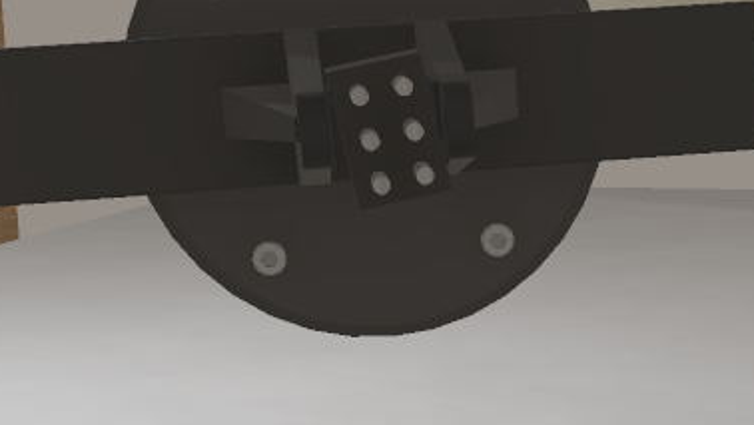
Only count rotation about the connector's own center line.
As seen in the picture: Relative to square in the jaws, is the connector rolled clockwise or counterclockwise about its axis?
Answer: Counterclockwise
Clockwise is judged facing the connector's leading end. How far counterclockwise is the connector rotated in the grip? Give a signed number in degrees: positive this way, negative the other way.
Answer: 9
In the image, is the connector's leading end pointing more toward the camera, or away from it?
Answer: Toward
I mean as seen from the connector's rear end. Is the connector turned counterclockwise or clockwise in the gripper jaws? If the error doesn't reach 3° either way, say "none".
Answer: Clockwise
